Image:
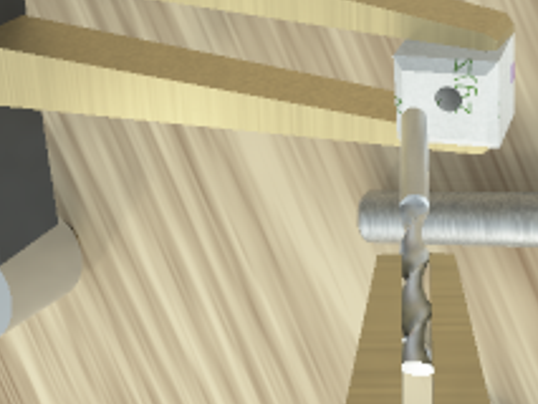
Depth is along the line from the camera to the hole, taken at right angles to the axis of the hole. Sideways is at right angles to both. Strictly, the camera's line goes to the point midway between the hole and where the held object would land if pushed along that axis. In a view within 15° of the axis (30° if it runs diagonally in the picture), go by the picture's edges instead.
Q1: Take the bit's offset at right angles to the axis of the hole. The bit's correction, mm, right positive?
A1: 3.4 mm
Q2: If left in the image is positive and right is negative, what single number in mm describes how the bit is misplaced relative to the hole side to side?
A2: +3.4 mm
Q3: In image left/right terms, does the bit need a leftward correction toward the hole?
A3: No
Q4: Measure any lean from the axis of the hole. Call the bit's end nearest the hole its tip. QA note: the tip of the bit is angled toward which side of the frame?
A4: Left
